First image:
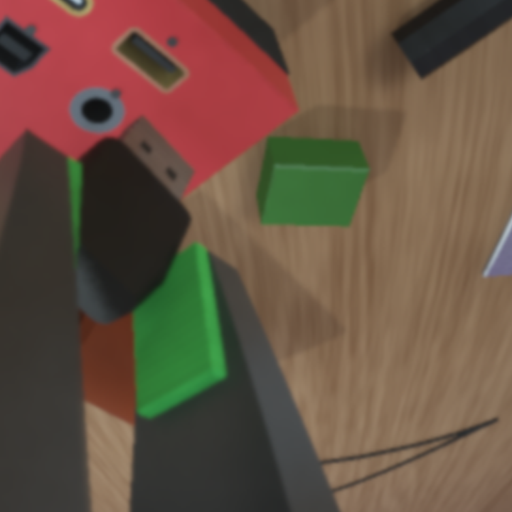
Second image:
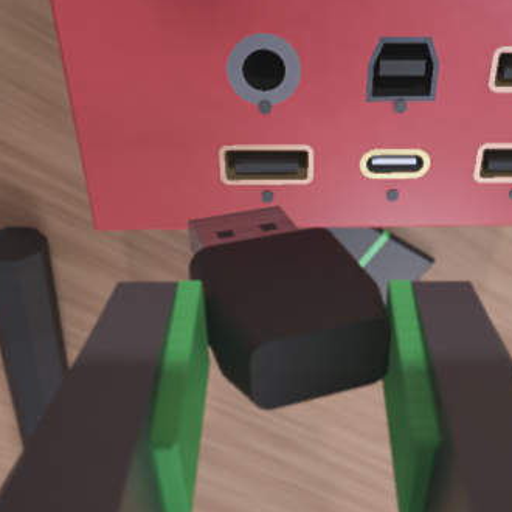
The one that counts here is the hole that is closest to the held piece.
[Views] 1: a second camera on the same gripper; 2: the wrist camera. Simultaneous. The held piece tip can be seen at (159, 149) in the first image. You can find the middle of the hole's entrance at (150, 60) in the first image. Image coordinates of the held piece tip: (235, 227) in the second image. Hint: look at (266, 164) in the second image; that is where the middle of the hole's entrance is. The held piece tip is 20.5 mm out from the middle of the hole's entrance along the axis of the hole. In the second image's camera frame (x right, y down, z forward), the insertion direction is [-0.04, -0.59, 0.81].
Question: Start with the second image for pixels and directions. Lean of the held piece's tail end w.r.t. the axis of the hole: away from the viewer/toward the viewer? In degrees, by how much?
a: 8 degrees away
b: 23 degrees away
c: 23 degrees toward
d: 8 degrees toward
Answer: d
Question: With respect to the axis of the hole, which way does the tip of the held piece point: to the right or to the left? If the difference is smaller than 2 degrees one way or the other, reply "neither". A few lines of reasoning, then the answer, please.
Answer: Tip at (235, 227)
30 mm back along its center line: (321, 361)
If it were straight, that would be at (220, 400)
The difference has a component of 98.0 px to the right
At about 10.75 px/mm, that's 98.0 / 10.75 = 9.1 mm
Its tail end leans asin(9.1 / 30) = 18° that way, so its tip points to the left
=> Left
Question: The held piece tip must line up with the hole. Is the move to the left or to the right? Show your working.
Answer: Tip at (235, 227), hole at (266, 164)
Gap along the axis ≈ 20.5 mm
Pushed straight in, it lands at (241, 154)
Its miss has a component of 25.5 px to the left
Scale that way ≈ 6.67 px/mm
Offset = 25.5 / 6.67 = 3.8 mm
=> Right
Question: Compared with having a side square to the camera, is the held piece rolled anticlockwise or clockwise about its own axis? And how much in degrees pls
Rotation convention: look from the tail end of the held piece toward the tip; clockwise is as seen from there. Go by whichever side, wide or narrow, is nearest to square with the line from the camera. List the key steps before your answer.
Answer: Across its tip, its midline runs from (188, 235) to (280, 220)
Square to the camera, that would run from (195, 253) to (275, 202)
So it's rolled about 26° clockwise
=> Clockwise, 26 degrees
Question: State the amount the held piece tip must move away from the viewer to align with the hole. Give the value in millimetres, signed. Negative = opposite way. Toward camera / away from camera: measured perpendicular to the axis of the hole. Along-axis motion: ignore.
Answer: 1.5
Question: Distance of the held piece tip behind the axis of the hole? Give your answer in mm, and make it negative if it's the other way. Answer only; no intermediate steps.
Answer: -1.5
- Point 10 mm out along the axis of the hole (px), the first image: (150, 91)
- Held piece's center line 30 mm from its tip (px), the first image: (82, 274)
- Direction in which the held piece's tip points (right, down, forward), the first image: [0.34, -0.53, 0.78]
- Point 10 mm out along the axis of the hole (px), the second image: (265, 198)
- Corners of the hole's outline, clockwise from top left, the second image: (223, 149), (308, 149), (308, 179), (225, 180)
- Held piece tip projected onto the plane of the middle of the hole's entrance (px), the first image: (158, 79)
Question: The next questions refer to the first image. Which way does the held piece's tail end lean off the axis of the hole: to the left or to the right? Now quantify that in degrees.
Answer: Left, 17 degrees
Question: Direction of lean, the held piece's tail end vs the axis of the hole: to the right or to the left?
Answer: Left
